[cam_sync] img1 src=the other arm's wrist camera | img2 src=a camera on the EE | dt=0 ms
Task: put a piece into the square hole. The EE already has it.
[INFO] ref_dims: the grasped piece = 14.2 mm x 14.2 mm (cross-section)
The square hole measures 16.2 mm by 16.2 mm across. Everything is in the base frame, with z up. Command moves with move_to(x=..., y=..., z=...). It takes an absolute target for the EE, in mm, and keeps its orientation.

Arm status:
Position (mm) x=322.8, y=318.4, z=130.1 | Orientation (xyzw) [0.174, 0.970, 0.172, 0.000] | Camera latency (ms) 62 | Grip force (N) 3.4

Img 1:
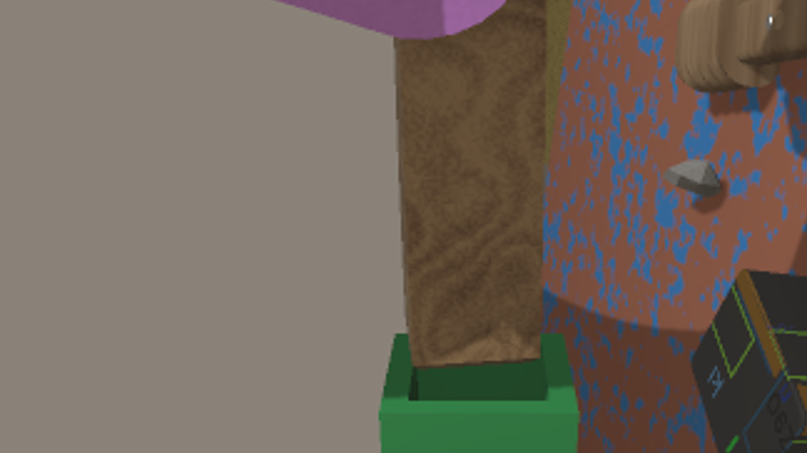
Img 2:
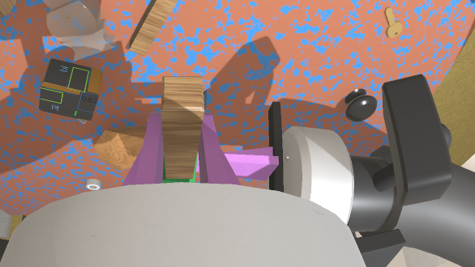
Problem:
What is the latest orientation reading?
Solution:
[0.174, 0.970, 0.172, 0.000]
